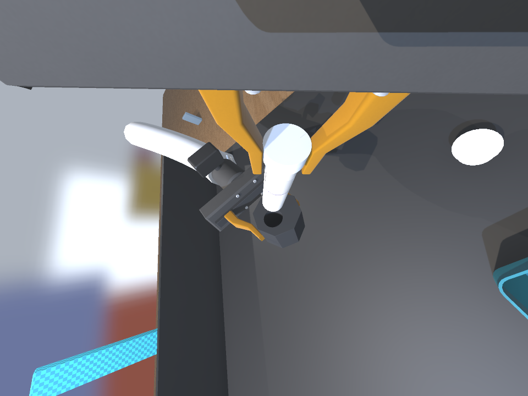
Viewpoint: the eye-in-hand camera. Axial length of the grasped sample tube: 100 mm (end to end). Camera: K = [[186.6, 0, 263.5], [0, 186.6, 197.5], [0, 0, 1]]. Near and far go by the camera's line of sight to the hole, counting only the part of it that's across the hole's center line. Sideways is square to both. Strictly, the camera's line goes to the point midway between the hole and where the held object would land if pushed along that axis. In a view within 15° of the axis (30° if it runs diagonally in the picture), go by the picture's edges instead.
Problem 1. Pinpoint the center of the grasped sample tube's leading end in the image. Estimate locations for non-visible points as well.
(272,201)
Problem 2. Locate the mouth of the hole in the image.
(273,218)
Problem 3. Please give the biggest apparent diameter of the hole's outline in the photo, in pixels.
19 px
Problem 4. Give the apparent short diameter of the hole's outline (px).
17 px
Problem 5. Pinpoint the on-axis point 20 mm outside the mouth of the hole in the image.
(268,210)
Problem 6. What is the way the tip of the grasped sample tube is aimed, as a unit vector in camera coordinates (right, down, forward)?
[-0.03, 0.33, 0.94]
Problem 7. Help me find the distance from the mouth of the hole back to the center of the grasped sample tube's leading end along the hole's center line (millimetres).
29.6 mm
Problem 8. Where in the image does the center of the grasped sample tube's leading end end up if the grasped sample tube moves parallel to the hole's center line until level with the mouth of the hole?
(278,214)
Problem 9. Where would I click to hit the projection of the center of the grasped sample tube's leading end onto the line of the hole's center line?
(266,206)
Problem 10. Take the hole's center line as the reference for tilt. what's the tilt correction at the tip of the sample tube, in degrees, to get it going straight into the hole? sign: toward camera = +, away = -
+18°
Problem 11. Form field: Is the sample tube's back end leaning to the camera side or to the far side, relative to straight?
The back end leans 18° to the camera side.
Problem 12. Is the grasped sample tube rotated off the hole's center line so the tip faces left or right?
left
